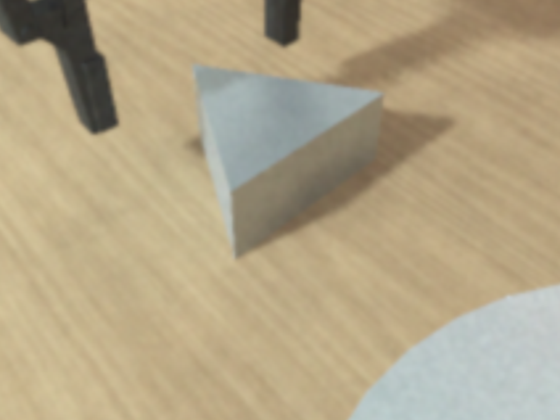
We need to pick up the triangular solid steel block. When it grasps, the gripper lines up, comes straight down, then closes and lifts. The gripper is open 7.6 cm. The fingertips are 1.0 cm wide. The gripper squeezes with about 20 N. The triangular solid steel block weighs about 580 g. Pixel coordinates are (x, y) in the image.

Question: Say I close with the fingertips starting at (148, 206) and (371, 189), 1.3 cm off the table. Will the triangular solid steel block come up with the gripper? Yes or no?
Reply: No
